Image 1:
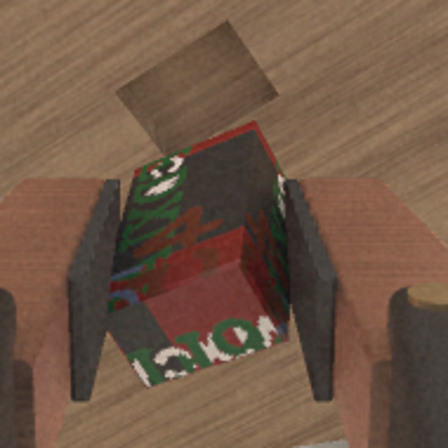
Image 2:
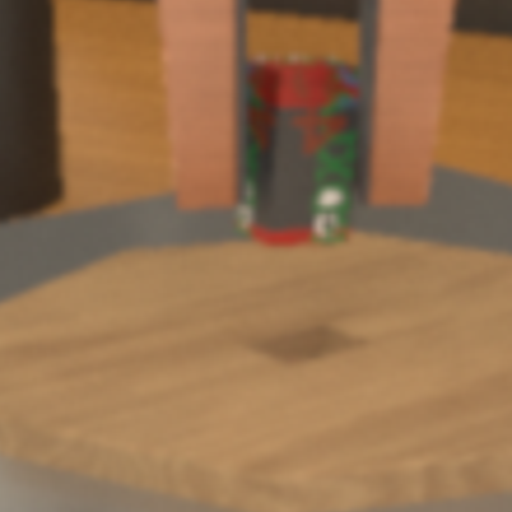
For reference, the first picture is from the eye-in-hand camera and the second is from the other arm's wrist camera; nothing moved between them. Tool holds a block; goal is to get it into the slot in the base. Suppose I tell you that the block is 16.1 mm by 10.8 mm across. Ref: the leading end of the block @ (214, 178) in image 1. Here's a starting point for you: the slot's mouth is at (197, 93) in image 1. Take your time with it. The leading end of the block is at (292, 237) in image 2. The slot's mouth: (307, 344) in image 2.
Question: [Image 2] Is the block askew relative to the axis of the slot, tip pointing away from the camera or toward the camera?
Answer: toward

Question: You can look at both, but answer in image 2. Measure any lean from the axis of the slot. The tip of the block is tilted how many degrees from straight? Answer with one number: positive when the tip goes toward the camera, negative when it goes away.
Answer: +2°

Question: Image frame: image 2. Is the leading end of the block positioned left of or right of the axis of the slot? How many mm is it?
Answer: left, 2 mm

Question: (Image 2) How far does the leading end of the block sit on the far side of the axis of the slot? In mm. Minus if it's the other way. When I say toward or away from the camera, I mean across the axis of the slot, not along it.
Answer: 3

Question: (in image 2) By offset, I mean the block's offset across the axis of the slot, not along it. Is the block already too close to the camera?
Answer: No

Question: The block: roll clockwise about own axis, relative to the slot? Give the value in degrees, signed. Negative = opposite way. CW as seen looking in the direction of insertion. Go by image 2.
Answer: 7

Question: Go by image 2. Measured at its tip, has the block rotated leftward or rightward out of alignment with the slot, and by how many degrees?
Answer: Leftward, 5°

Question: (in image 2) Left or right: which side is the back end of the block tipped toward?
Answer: Right

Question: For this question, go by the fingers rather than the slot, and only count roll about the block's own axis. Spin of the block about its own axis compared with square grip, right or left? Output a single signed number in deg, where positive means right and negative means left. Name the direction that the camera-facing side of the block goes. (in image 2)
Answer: 27
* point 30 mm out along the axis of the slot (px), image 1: (196, 207)
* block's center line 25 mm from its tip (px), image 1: (195, 303)
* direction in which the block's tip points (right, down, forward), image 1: [0.09, -0.54, 0.84]
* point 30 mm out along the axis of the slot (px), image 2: (306, 171)
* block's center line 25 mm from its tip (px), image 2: (304, 88)
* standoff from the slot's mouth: 18 mm
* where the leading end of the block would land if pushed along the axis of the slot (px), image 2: (292, 338)
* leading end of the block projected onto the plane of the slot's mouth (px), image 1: (213, 114)

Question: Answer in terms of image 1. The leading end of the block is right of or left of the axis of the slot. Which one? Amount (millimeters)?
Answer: right, 2 mm

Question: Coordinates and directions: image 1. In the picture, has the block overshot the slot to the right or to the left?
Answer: It has overshot to the right.
